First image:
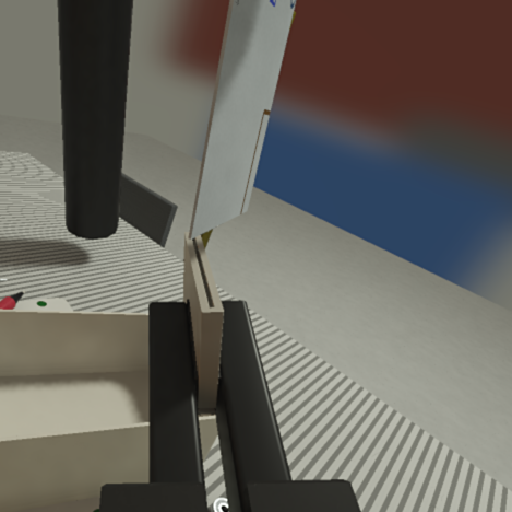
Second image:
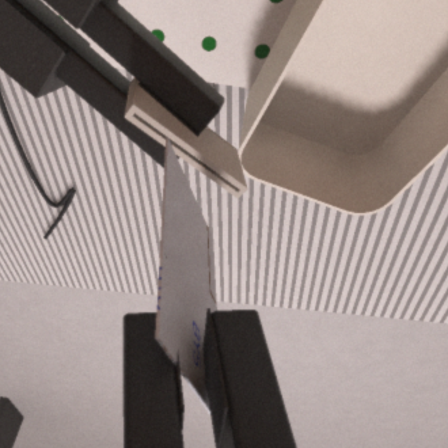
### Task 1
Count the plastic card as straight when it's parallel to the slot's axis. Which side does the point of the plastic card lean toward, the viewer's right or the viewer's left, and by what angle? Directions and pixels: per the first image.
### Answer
The viewer's left, 8°
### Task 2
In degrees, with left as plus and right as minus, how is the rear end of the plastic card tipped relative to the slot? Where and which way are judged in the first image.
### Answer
-8°
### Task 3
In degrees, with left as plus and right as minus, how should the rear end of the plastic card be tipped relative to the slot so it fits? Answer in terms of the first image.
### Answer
+8°
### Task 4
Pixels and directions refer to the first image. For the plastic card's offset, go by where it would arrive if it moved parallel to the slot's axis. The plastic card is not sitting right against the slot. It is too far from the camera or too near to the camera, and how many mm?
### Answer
Too far from the camera, by 9 mm.
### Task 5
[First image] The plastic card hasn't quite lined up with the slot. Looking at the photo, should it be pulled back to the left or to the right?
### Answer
It should be pulled back to the left.
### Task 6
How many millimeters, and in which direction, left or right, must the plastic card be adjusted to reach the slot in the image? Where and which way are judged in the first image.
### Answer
7 mm, left
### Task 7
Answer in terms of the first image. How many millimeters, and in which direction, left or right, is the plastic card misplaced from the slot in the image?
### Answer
7 mm, right
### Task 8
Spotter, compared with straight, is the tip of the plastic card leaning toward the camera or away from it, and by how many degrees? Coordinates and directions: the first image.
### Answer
Toward the camera, 6°
